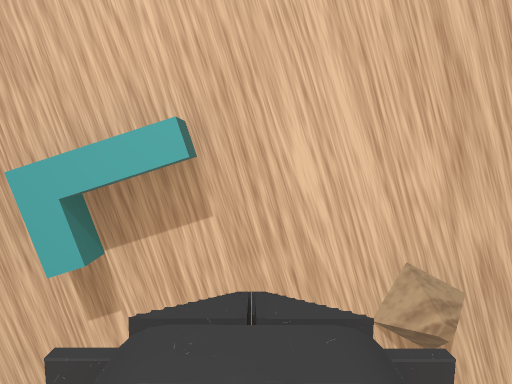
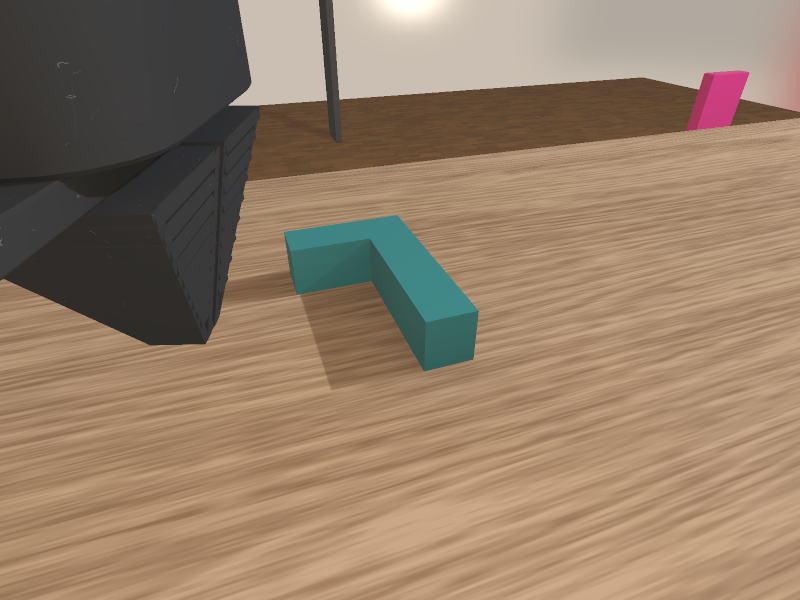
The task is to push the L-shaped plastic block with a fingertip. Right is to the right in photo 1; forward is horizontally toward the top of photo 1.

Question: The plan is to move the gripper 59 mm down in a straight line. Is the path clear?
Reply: No.
